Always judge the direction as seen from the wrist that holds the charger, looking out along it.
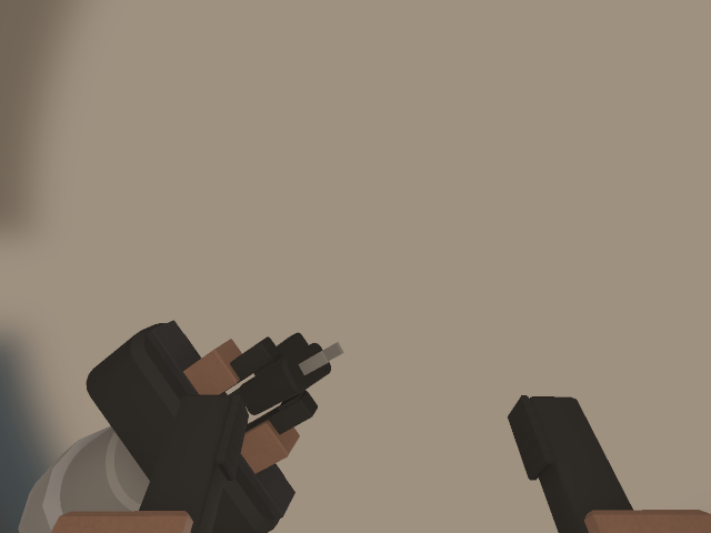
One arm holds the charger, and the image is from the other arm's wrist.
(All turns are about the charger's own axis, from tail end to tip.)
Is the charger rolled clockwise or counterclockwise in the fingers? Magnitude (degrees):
counterclockwise, 11°
